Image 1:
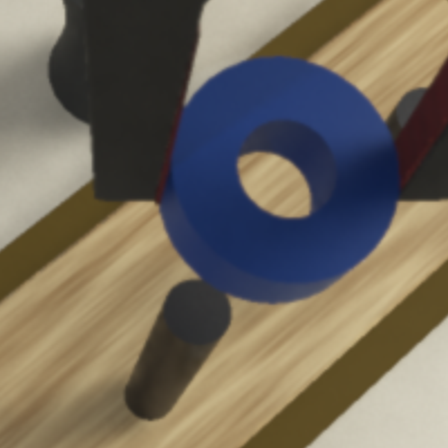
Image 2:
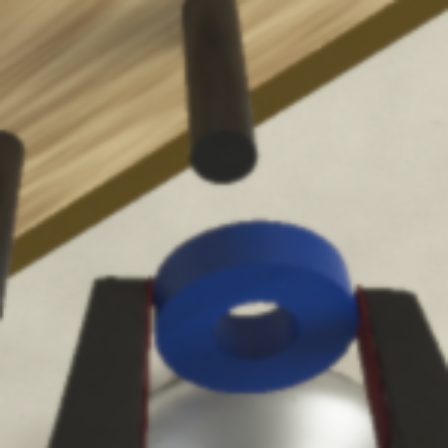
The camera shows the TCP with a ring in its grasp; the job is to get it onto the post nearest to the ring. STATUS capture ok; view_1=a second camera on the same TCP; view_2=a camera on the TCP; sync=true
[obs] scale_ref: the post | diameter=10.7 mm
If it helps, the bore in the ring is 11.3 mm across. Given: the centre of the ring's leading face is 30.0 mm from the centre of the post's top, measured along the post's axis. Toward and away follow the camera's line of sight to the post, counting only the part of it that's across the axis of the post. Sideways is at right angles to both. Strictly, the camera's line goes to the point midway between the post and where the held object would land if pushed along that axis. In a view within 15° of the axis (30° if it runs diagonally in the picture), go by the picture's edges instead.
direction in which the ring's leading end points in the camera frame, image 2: [-0.04, -0.62, 0.78]
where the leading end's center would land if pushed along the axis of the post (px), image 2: [234, 148]
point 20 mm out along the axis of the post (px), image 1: [231, 252]
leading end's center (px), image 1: [264, 197]
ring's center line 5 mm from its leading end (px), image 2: [254, 317]
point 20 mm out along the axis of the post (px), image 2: [232, 246]
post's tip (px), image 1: [197, 311]
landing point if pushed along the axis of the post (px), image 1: [206, 299]

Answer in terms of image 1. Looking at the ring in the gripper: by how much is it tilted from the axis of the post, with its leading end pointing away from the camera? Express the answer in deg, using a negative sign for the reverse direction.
3
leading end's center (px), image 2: [249, 287]

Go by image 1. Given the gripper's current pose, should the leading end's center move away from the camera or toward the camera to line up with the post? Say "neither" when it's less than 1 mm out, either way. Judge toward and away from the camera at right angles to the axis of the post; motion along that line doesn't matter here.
toward

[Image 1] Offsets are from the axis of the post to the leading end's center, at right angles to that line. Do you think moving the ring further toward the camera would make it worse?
No
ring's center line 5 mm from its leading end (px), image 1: [279, 178]
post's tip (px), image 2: [223, 158]

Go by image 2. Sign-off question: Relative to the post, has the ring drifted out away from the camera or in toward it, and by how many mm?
In toward the camera, 1.8 mm

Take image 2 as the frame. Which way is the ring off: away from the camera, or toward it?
toward
